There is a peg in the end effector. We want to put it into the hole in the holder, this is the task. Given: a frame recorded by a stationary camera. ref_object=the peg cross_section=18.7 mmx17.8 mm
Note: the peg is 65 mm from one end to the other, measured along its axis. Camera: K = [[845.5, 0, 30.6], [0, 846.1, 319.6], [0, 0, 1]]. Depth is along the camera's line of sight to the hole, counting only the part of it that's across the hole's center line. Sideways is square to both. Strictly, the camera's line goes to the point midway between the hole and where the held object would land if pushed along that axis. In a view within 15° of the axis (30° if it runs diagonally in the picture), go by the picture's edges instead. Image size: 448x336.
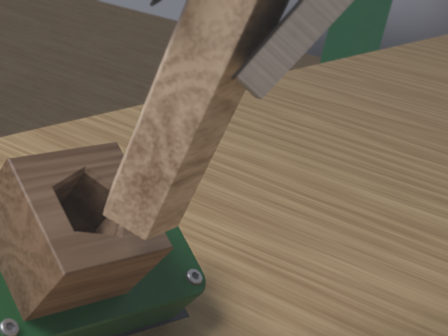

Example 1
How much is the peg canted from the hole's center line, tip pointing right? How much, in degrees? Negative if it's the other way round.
+15

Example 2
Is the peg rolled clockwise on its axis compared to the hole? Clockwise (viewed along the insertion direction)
no

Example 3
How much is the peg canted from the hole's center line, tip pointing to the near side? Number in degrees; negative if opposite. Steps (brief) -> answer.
If it were straight, the peg would be seen about 45° from end-on
It's seen about 54° from end-on
Its back end leans 54 - 45 = 9° to the far side, so its tip points to the near side
Answer: +9

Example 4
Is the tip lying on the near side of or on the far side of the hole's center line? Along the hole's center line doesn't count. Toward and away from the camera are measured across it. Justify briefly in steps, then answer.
Tip at (138, 213), hole at (92, 203)
Gap along the axis ≈ 13.5 mm
Pushed straight in, it lands at (112, 242)
Its miss has a component of 16.6 px to the near side
Scale that way ≈ 2.94 px/mm
Offset = 16.6 / 2.94 = 5.6 mm
Answer: near side

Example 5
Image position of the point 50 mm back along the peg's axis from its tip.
(224, 18)

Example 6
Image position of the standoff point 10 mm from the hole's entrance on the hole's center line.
(110, 181)

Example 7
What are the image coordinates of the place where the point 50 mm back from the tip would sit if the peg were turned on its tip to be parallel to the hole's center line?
(268, 70)
